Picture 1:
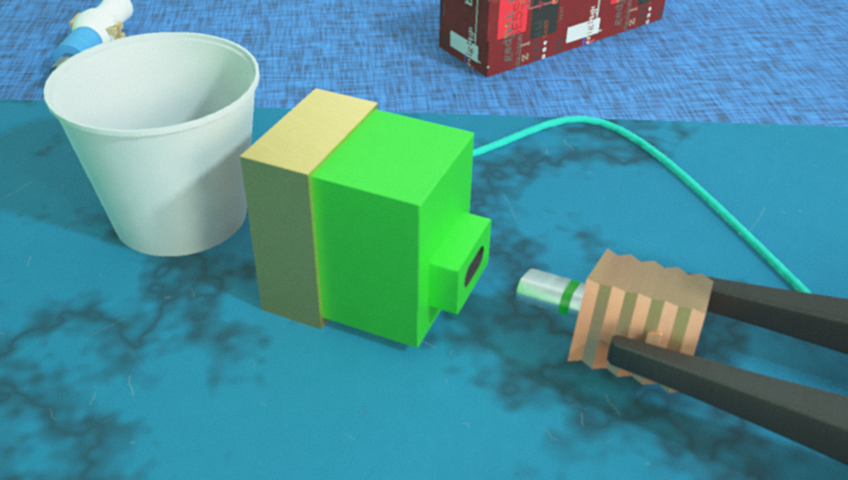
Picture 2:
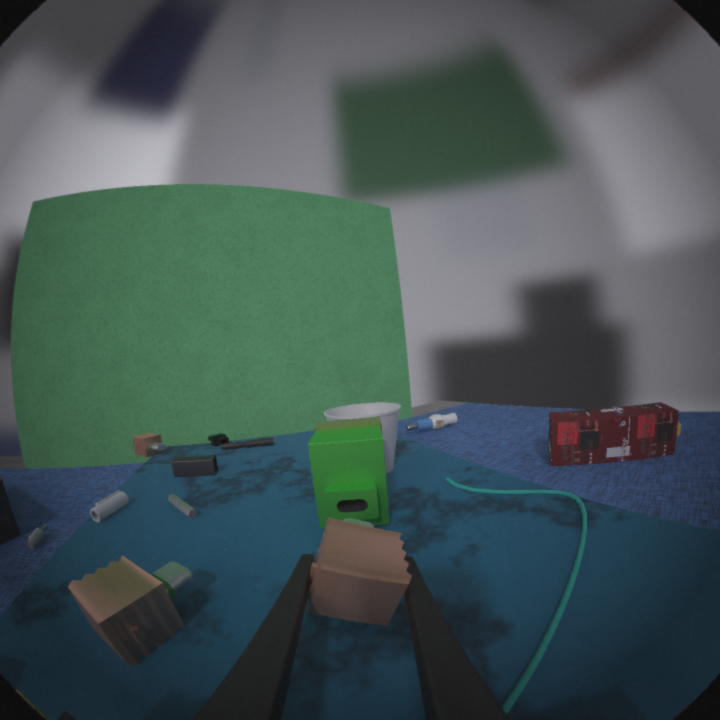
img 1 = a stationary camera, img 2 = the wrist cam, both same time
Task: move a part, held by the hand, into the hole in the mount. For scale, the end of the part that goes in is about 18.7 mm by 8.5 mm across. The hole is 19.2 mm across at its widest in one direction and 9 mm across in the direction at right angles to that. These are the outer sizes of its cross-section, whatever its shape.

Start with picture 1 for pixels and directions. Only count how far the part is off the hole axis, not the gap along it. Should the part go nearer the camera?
Yes
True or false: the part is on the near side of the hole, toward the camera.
False
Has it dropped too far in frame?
Yes
